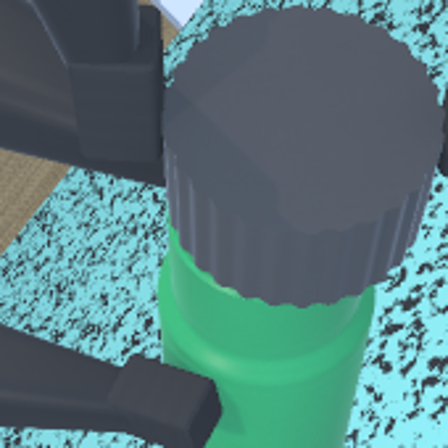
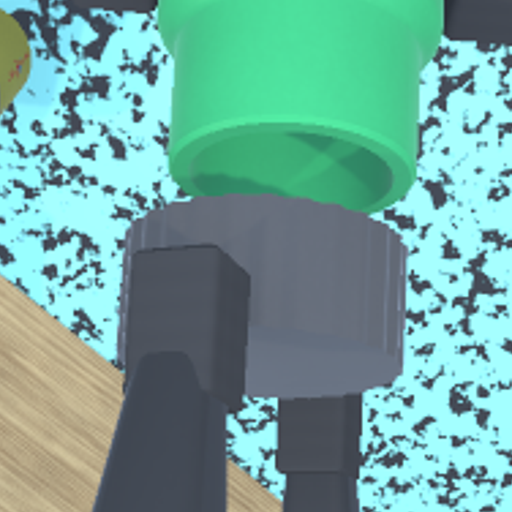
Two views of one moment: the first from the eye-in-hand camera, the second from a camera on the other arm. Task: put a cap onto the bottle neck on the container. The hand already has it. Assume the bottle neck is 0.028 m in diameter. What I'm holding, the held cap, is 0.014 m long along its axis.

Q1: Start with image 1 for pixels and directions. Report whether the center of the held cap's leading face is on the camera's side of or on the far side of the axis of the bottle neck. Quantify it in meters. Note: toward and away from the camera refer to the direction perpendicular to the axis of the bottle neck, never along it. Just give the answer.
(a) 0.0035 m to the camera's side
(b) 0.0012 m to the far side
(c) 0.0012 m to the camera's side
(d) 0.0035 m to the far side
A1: a

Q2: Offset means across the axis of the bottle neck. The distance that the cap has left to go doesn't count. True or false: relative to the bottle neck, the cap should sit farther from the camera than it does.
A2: True

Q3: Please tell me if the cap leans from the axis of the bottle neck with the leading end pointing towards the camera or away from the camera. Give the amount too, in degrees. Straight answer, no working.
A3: 0°

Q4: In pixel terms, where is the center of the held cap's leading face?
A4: (295, 197)

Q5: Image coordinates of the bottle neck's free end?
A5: (271, 210)

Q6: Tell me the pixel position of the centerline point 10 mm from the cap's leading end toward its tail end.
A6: (301, 138)

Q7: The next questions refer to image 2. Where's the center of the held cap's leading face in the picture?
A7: (265, 250)

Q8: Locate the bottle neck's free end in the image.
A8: (290, 178)

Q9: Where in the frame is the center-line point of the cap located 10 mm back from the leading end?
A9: (261, 334)

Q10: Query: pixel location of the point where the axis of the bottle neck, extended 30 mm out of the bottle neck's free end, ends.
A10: (276, 441)

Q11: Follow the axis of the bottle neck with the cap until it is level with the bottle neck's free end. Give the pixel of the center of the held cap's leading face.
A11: (269, 192)

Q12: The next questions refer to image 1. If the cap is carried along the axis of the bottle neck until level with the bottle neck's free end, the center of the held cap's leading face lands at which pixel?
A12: (292, 233)
